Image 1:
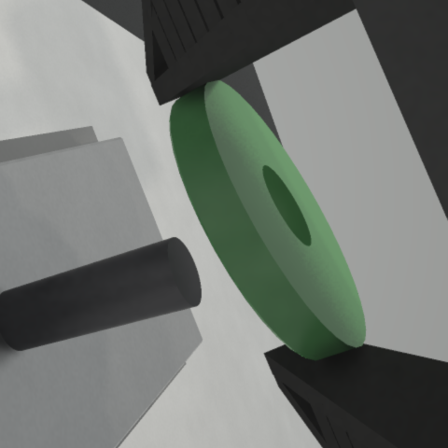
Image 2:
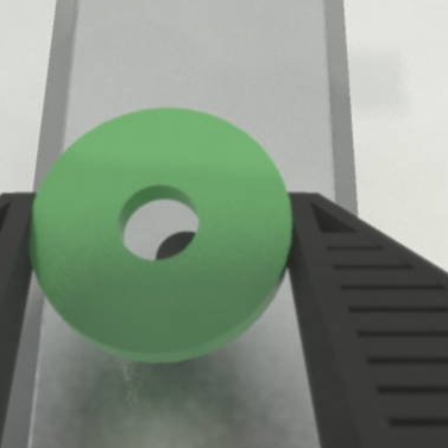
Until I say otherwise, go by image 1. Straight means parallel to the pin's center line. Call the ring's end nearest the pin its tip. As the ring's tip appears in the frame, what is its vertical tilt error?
Tip tilted down
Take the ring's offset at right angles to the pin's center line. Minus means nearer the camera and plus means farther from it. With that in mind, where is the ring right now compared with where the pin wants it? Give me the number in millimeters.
-0.6 mm
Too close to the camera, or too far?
Too close.
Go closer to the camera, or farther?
Farther.
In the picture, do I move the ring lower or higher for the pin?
Move it lower in the picture.
